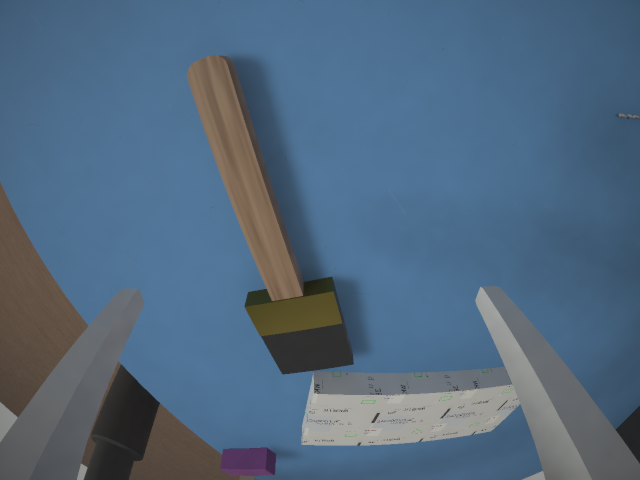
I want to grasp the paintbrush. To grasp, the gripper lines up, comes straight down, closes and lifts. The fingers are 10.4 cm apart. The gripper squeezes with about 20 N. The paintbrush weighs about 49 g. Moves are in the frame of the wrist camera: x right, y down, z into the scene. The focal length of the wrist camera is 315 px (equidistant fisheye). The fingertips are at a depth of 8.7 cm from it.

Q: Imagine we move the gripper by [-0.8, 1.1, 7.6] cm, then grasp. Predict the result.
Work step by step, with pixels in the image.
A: Open fingertips: [203, 292] and [396, 292]
Their height above the table: 1.7 cm
Way in: clear.
Between the pads: nothing. They close 0.4 cm short of it.
Answer: The fingers miss it, and close on air.

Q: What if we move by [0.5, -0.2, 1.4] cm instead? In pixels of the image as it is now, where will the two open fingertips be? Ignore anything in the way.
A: [173, 285] and [472, 282]

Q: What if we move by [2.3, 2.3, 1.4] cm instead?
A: [225, 356] and [507, 342]

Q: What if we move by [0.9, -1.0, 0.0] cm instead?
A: [164, 265] and [502, 261]

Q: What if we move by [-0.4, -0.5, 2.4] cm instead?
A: [165, 272] and [440, 270]
